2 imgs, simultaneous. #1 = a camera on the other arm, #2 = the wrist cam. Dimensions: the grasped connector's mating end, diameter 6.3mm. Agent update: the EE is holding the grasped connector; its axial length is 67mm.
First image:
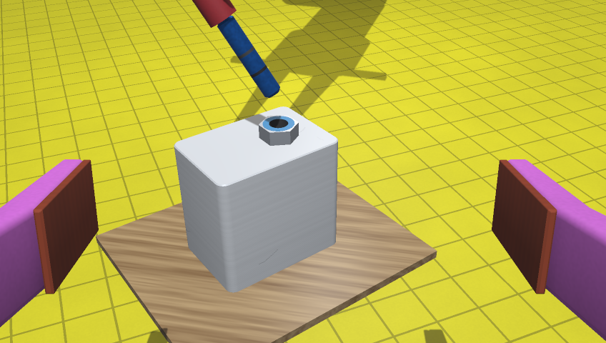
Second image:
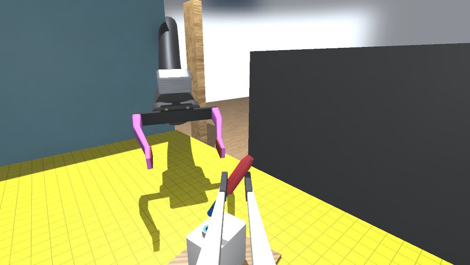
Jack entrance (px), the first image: (278, 123)
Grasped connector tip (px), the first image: (273, 94)
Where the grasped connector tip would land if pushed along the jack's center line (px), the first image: (275, 127)
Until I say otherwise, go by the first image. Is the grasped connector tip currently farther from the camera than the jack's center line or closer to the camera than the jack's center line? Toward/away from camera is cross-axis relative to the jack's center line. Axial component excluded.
Closer
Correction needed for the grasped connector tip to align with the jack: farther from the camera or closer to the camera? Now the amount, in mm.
Farther, 2.7 mm
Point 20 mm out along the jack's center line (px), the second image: (208, 210)
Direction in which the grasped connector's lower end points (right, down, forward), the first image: [0.54, 0.78, 0.32]
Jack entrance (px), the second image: (209, 228)
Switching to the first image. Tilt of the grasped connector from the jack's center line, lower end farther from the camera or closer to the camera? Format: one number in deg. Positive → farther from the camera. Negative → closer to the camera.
-11.3
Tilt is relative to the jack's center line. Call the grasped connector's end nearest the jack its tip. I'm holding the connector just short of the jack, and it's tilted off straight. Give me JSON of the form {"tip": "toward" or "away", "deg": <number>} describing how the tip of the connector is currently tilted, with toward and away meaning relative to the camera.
{"tip": "toward", "deg": 11.3}
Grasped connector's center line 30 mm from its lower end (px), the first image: (223, 18)
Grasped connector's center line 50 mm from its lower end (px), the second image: (239, 172)
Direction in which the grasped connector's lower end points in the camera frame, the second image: [-0.54, 0.81, 0.24]
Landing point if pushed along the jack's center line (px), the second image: (210, 226)
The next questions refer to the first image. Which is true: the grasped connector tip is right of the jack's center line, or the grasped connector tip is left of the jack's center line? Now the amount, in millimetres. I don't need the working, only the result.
Left, 1.2 mm
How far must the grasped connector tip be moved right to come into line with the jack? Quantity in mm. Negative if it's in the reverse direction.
1.2
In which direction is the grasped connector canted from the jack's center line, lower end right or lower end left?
Right
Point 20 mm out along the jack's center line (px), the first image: (276, 71)
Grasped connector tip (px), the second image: (209, 214)
